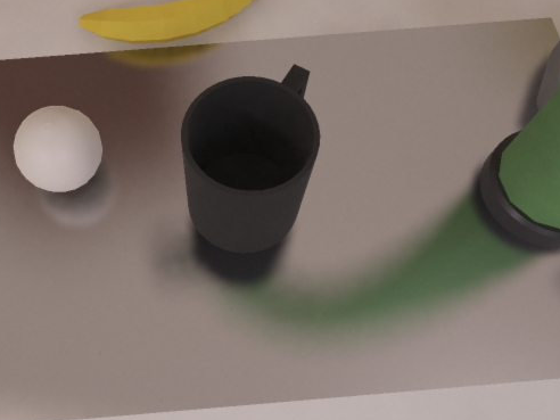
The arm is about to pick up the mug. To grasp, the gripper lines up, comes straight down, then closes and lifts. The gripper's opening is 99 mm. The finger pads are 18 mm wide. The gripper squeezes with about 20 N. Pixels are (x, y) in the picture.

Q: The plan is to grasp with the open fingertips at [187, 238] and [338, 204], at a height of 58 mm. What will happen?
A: It slips out as the fingers close.
